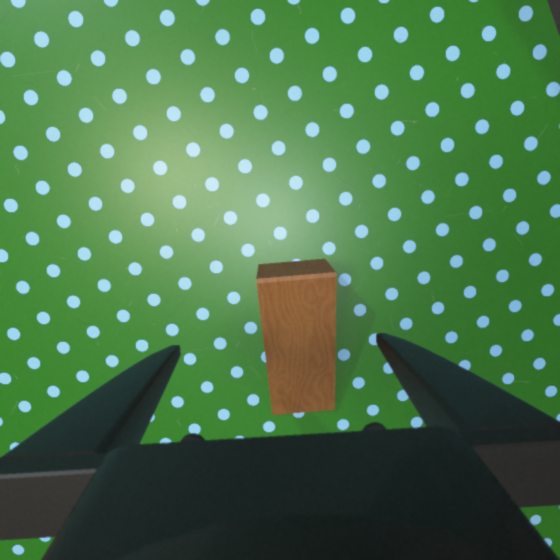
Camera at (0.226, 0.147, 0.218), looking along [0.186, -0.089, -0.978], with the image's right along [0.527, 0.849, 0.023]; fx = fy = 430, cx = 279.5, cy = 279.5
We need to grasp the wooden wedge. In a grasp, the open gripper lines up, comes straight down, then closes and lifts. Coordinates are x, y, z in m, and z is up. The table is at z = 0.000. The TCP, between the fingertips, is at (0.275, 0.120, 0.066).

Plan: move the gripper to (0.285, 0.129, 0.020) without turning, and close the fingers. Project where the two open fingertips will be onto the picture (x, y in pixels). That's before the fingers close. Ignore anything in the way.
(226, 320) and (378, 312)

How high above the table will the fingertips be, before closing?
0.020 m

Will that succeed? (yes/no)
yes

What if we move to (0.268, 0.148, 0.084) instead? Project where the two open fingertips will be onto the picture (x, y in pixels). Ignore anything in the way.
(226, 306) and (451, 293)

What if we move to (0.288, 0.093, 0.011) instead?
(173, 357) and (316, 349)

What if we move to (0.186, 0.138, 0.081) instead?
(47, 96) and (294, 84)

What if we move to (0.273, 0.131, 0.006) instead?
(219, 292) and (363, 283)

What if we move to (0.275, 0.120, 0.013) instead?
(201, 310) and (349, 302)

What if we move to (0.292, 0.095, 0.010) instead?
(181, 360) and (323, 352)
